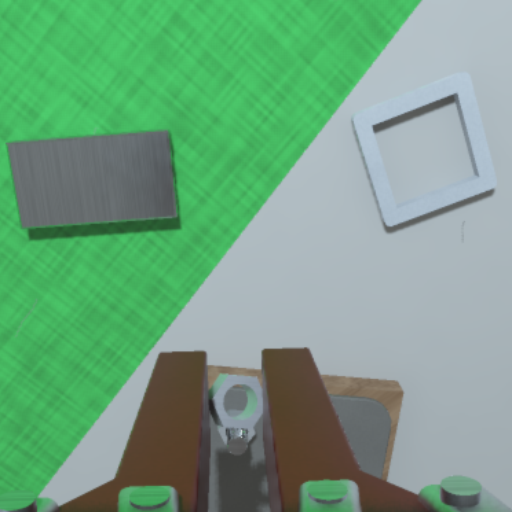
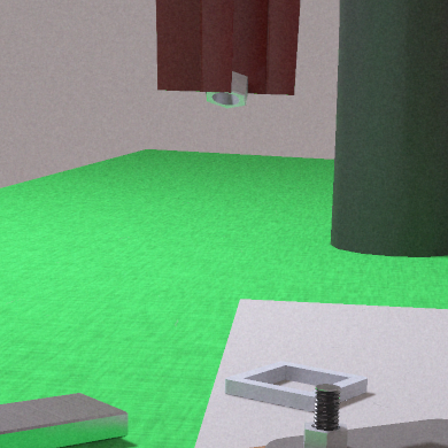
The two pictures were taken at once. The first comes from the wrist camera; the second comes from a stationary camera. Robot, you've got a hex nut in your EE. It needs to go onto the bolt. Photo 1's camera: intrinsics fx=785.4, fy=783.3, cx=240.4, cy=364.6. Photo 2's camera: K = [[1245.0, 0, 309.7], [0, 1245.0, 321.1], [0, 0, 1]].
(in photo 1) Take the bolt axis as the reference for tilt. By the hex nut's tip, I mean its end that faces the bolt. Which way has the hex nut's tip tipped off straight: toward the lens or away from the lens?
Away from the lens, by 19.3°.
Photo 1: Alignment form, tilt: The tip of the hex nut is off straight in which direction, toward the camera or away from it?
The tip is off straight by 19.3° away from the camera.
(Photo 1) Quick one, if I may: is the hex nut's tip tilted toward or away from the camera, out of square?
Away
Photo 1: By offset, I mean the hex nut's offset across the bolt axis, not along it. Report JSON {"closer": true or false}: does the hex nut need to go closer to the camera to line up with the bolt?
{"closer": false}
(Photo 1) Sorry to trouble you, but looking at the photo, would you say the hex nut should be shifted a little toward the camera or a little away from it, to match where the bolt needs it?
away
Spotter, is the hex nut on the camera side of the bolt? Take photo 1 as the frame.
Yes
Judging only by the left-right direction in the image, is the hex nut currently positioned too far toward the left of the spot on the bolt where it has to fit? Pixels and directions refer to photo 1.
Yes
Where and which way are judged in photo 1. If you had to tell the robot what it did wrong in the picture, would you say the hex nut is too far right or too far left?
I'd say it's too far left.
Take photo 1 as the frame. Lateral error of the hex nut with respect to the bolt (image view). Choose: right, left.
Left
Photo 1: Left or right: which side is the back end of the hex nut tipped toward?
Right
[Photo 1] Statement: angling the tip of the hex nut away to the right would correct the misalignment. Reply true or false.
true
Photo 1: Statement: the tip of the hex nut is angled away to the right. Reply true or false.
false
